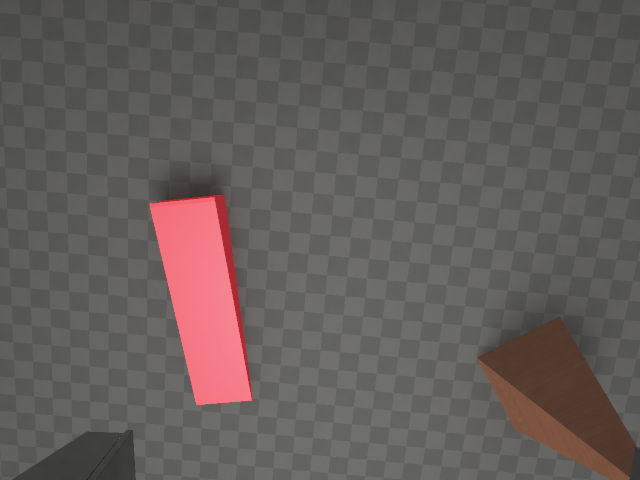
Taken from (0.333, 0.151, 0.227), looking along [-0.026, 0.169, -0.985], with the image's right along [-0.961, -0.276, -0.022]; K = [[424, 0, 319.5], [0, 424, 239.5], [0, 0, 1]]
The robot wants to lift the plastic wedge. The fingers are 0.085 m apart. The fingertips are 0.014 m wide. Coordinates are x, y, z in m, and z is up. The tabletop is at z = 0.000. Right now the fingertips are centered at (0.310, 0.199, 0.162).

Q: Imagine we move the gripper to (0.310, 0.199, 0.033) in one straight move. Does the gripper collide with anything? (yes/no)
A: no

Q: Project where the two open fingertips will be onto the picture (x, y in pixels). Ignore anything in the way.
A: (257, 277) and (438, 282)

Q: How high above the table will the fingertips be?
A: 0.033 m

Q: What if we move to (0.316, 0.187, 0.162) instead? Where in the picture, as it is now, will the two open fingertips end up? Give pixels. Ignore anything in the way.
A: (116, 395) and (622, 412)

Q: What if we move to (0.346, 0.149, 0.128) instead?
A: (92, 139) and (460, 147)

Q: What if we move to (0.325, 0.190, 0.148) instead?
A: (100, 364) and (525, 378)

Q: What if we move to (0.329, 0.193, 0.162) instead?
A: (33, 408) and (532, 425)

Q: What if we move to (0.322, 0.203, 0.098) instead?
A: (183, 331) and (447, 339)
